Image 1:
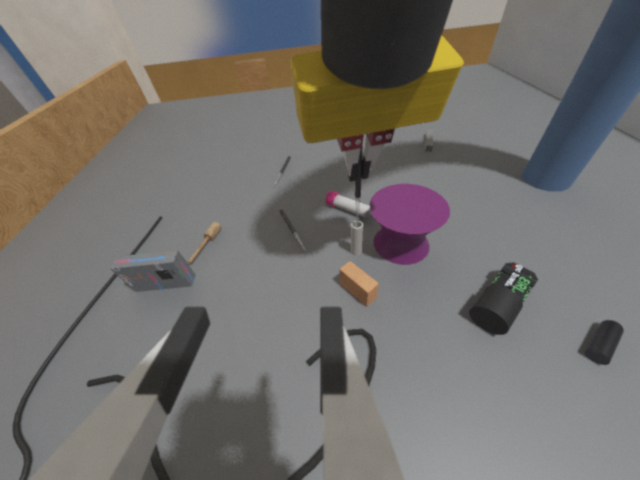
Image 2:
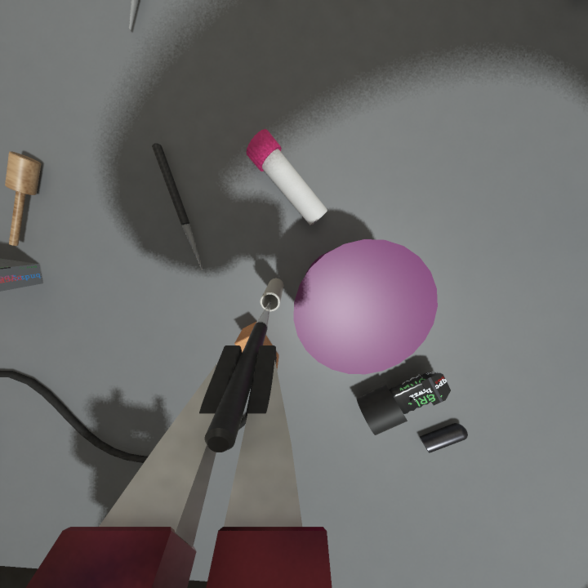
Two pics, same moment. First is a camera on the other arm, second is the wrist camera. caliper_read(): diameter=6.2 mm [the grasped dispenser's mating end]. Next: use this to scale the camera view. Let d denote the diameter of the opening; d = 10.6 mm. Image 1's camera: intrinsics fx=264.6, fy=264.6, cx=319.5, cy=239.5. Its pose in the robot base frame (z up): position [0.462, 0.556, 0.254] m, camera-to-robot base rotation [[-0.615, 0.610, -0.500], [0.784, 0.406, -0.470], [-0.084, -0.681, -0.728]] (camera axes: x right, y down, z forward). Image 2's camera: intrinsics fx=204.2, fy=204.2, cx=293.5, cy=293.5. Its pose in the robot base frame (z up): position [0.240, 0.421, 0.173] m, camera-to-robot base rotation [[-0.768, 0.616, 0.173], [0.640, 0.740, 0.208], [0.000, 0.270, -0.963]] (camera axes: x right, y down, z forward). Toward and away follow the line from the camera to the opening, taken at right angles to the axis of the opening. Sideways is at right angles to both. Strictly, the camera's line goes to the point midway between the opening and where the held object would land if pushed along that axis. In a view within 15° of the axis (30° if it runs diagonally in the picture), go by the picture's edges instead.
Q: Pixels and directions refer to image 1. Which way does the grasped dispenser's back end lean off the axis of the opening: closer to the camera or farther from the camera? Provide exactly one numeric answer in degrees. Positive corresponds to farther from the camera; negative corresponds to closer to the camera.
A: 0
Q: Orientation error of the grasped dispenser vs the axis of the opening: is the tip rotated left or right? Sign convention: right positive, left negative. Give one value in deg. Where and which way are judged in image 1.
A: 0
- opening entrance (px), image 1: [357, 224]
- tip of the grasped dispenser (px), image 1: [357, 224]
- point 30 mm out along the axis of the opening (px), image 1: [357, 203]
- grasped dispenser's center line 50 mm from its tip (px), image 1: [358, 187]
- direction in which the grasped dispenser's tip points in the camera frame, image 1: [0.08, 0.68, 0.73]
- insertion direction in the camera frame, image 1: [0.08, 0.68, 0.73]
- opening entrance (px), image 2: [270, 302]
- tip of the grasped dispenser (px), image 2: [270, 302]
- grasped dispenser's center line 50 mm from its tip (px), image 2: [256, 340]
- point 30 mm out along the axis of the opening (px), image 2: [263, 320]
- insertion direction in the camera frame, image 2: [0.00, -0.27, 0.96]
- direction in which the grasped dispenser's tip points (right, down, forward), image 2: [0.00, -0.27, 0.96]
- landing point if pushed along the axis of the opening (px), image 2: [270, 302]
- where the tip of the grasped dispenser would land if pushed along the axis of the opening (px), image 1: [357, 224]
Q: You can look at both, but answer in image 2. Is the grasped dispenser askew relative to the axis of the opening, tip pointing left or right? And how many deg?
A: 0°
